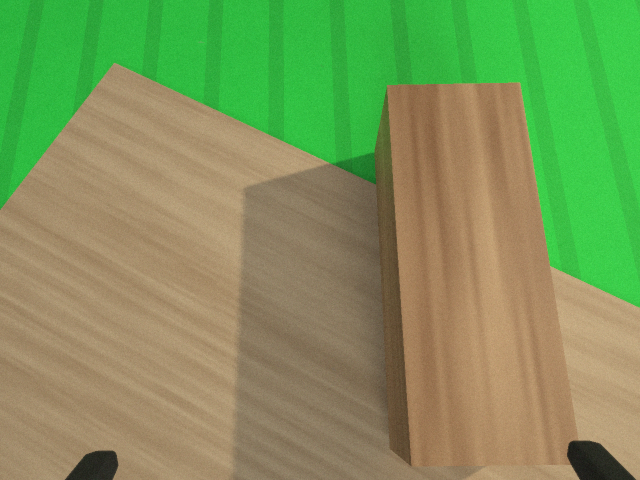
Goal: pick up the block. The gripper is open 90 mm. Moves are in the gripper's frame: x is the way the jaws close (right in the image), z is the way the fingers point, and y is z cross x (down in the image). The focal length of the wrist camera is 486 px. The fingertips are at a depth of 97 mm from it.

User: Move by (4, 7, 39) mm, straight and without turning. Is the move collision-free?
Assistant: No
